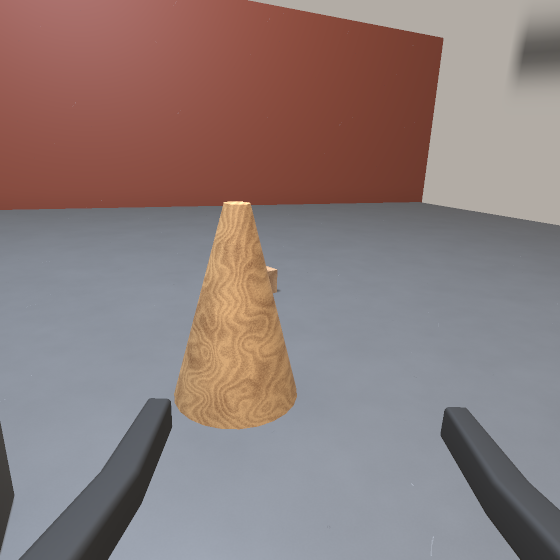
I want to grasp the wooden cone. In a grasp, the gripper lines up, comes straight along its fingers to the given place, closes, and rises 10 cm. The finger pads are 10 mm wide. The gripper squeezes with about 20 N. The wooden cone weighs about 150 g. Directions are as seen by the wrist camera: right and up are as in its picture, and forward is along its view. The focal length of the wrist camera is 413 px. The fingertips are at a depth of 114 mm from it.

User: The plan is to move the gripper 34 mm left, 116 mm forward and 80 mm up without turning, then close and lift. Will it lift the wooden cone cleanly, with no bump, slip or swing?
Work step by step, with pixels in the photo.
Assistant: Open fingertips: (165, 203) and (299, 207)
Their height above the table: 121 mm
Way in: clear.
The fingers overlap it by 3 mm from their tips.
They meet a corner or a slope.
That's too steep for friction to hold.
Answer: No

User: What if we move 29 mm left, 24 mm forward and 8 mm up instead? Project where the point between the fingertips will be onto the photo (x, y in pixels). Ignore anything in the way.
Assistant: (216, 369)

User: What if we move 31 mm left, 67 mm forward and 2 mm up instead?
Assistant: (227, 363)

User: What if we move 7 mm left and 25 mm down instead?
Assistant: (283, 510)

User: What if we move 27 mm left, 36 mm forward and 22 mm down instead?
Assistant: (226, 445)

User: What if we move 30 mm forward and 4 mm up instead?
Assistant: (301, 379)

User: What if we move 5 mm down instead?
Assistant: (307, 437)
